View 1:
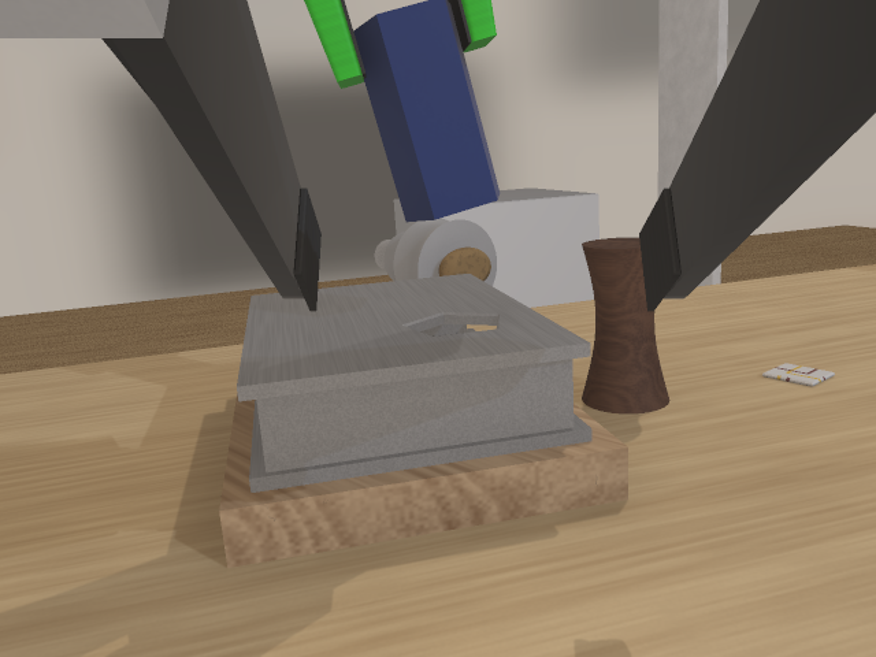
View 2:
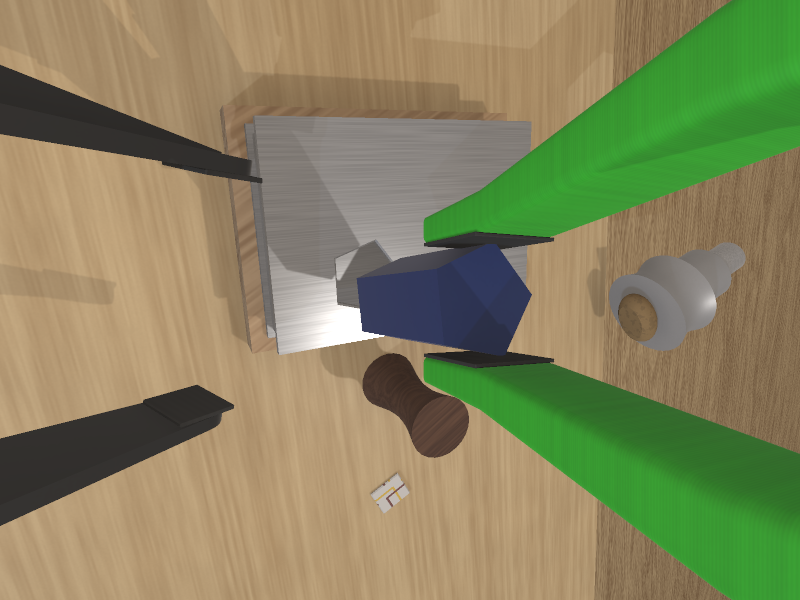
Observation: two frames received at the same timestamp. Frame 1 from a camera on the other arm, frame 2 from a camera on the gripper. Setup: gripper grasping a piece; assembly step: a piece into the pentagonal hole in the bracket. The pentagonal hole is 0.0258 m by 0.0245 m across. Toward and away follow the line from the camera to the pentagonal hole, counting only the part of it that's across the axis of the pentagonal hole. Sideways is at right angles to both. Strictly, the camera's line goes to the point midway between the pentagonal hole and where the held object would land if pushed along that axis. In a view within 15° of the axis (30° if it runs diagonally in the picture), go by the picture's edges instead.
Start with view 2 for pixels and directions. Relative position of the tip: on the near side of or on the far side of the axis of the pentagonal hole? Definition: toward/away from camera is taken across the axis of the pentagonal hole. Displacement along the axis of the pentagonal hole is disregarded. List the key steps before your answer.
View 2: tip at (392, 300), pentagonal hole at (366, 277)
View 1: tip at (456, 208), pentagonal hole at (455, 322)
Let g be the gap along the axis, d the offset away from view 2's camera, and s the offset downward in view 2
s ≈ 3.0 mm
In view 2 it looks 10.1 mm out along the axis: 0.4 g + 0.92 d - 0.02 s = 10.1
In view 1 it looks 28.6 mm out along the axis: 0.97 g + 0.22 d - 0.07 s = 28.6
Solving: g = 30.2 mm, d = -2.1 mm
So: Near side
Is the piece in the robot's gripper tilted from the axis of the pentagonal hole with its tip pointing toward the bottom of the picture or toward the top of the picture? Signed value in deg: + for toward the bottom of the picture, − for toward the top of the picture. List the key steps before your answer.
Tip at (392, 300)
30 mm back along its center line: (443, 301)
If it were straight, that would be at (442, 326)
The difference has a component of 23.6 px toward the top of the picture
At about 4.04 px/mm, that's 23.6 / 4.04 = 5.8 mm
Its back end leans asin(5.8 / 30) = 11° that way, so its tip points toward the bottom of the picture
So: 11
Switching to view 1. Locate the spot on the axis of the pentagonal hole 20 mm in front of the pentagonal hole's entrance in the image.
(450, 247)
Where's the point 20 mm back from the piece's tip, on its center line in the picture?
(434, 128)
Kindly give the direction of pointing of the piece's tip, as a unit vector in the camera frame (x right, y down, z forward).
[0.27, 0.93, 0.24]
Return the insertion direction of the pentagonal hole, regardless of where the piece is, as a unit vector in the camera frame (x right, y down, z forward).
[0.06, 0.97, 0.24]
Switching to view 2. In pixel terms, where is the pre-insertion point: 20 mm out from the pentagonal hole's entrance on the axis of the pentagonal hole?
(388, 288)
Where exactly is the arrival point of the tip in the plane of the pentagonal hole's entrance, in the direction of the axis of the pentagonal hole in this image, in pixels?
(358, 282)
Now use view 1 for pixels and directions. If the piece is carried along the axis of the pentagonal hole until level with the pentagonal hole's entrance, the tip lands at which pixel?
(463, 324)
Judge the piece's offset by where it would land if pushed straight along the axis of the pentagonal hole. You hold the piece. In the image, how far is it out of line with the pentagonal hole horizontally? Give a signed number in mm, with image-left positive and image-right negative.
-2.2 mm
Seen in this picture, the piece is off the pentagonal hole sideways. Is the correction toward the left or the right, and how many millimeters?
Toward the left, 2.2 mm
